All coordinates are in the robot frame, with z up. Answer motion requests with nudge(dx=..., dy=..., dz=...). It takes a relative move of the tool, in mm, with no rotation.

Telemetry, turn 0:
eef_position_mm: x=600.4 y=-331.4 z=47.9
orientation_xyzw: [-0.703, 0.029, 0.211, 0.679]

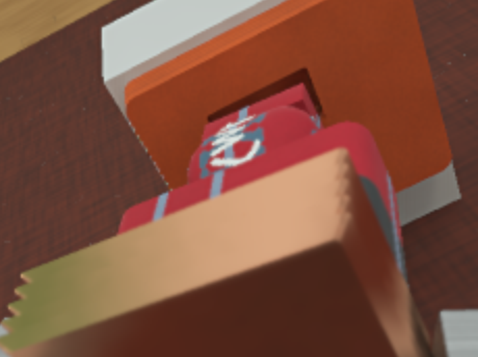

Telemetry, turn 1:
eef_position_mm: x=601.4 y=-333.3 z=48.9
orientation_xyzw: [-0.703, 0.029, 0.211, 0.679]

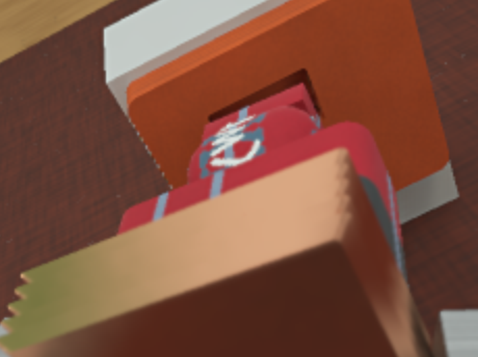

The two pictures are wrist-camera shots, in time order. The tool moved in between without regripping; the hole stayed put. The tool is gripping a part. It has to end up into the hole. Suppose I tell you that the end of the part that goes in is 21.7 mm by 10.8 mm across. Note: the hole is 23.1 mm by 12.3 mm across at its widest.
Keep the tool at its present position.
nudge(dx=0.0, dy=0.0, dz=0.0)
